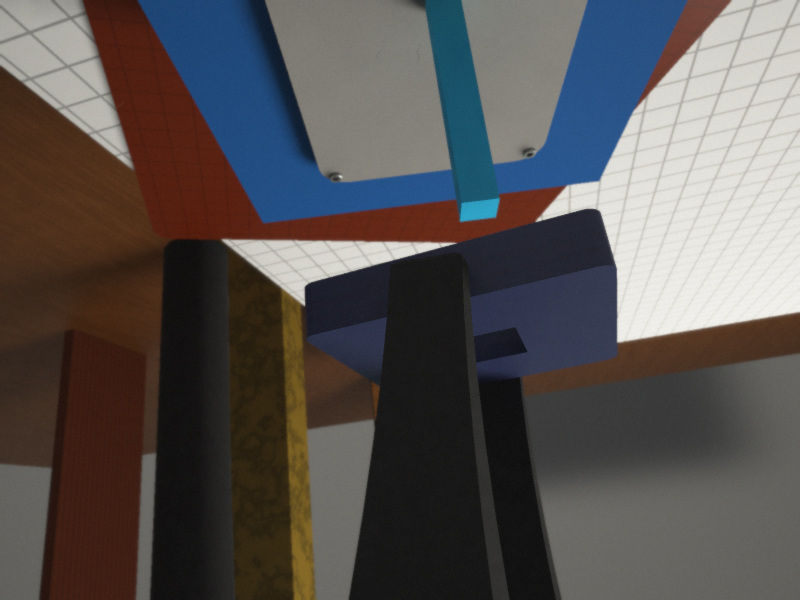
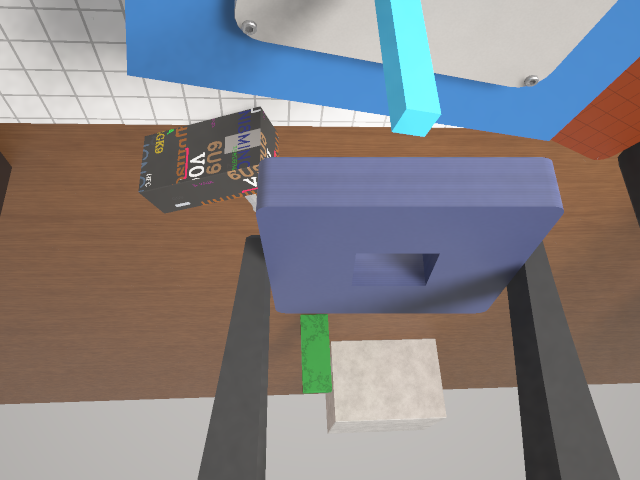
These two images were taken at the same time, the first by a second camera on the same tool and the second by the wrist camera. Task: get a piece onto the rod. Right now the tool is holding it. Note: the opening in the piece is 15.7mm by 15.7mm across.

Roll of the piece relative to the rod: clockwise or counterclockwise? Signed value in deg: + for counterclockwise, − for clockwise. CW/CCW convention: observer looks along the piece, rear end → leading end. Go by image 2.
16

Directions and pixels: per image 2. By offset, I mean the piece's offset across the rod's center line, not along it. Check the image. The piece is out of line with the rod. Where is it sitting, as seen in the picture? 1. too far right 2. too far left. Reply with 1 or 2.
2

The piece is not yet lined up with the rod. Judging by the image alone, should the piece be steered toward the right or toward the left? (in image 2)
Toward the right

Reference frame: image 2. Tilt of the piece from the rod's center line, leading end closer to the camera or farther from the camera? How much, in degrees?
Farther, 1 degree

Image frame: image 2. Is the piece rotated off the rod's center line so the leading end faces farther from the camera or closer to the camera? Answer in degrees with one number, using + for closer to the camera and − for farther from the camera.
-1

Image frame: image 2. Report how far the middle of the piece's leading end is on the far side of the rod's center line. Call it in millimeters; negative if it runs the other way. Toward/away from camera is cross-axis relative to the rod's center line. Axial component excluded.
1.7

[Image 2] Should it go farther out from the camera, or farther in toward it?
Farther in toward the camera, 1.7 mm.
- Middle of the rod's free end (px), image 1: [479, 210]
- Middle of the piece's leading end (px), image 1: [472, 302]
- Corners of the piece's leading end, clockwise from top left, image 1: [298, 284], [600, 203], [606, 316], [397, 361]
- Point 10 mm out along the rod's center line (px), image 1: [486, 250]
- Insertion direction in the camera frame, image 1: [-0.10, -0.93, 0.34]
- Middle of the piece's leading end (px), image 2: [390, 227]
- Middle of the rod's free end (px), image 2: [415, 123]
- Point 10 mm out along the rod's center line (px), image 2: [421, 160]
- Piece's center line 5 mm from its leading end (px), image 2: [391, 249]
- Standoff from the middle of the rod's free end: 24.0 mm
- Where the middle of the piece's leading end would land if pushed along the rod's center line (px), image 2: [379, 134]
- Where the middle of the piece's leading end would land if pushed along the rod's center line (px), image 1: [455, 197]

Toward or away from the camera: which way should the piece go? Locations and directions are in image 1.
Away from the camera

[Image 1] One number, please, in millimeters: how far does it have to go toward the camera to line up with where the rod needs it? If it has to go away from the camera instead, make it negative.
-7.3 mm

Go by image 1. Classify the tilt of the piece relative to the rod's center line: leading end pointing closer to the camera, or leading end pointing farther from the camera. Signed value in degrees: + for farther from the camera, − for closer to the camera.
3

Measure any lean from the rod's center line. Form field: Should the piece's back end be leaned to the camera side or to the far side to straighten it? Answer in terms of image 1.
The back end should be leaned 3° to the far side.
